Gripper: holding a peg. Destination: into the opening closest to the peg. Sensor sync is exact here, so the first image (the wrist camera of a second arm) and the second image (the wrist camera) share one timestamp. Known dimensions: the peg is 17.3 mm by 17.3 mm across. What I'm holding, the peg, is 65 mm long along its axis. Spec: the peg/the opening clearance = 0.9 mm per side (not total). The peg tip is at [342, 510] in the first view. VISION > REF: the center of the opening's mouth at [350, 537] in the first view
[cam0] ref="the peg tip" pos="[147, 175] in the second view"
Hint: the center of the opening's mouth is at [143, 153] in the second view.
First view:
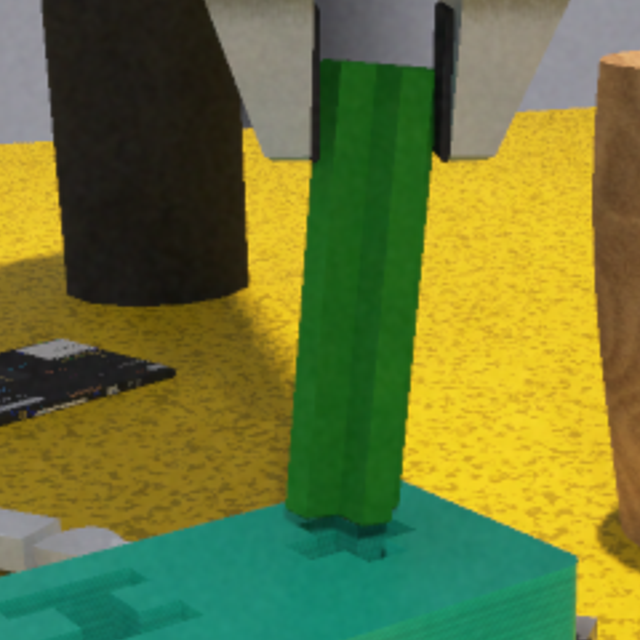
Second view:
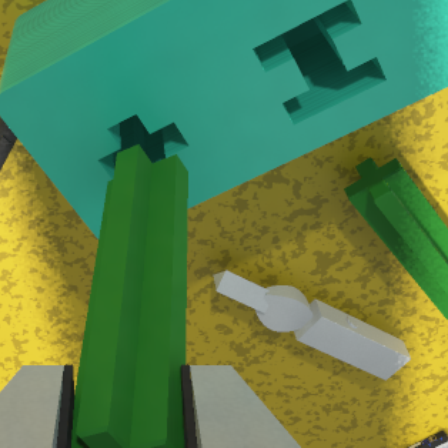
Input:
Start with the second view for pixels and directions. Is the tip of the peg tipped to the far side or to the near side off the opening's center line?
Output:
Near side

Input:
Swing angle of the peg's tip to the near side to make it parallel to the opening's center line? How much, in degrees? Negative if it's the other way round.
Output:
-3

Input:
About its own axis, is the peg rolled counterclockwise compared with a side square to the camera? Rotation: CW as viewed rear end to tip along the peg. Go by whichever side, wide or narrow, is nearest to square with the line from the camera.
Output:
Yes
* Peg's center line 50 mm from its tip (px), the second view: [130, 372]

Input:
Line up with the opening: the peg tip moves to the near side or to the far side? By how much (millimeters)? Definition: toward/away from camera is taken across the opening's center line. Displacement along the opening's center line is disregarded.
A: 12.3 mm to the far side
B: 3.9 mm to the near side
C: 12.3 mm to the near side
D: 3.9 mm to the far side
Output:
B

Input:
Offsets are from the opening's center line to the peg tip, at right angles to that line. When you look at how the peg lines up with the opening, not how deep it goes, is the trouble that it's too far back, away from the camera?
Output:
Yes
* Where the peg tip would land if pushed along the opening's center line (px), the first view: [343, 528]

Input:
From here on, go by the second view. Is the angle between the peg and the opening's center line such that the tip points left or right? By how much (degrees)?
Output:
Right, 7°
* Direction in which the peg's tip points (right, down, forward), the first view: [-0.08, 0.95, 0.29]
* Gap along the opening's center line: 3.0 mm
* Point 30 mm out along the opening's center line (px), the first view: [345, 342]
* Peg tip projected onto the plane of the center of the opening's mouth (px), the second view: [146, 167]

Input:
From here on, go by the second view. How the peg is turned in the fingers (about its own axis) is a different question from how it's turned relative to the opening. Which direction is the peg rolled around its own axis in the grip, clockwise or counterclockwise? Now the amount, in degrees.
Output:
Counterclockwise, 30°
